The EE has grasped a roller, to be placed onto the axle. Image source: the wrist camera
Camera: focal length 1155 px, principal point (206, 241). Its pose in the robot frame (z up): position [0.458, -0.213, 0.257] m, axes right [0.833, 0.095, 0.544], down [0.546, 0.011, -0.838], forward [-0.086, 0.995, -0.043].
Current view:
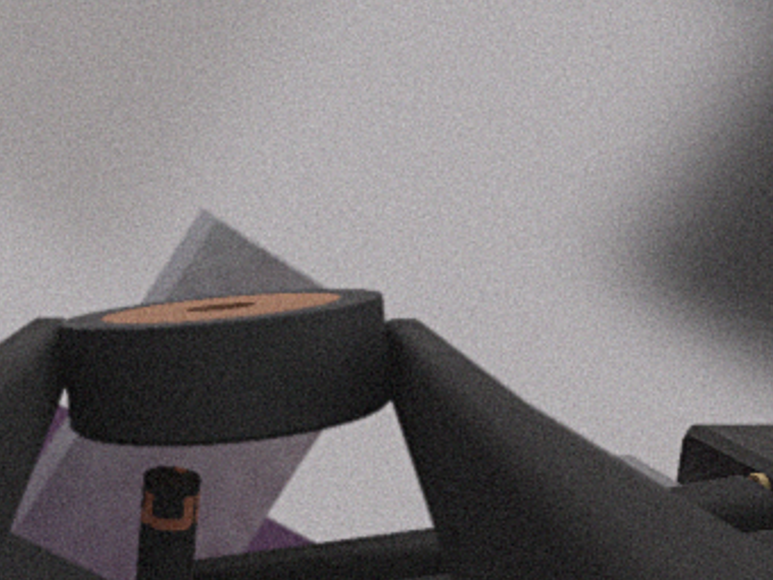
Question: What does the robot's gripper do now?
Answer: Swing the roller's tail end 10.1° to the right and 7.4° toward the viewer, pivoting on its leading end. Shift the roller 8 mm to the left and 2 mm away from the viewer. Then push it straight on.
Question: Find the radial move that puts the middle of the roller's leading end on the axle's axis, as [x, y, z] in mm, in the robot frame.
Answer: [-7.7, 1.7, -3.7]
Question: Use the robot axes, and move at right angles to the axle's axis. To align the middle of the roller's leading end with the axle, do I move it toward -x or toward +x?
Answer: -x
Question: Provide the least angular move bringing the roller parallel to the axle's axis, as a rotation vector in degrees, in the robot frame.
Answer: [5, 11, 4]
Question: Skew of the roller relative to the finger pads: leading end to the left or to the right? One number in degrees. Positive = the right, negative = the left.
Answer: 5.5
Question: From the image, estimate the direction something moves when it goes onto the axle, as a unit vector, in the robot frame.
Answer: [0.46, 0.16, -0.87]
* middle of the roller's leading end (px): (230, 412)
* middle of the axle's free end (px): (172, 476)
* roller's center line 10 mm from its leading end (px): (224, 348)
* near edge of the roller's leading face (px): (228, 445)
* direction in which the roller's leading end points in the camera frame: [0.09, 1.00, 0.03]
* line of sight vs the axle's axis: 69.4°
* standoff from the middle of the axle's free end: 12 mm
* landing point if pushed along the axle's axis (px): (224, 486)
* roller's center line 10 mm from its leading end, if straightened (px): (236, 350)
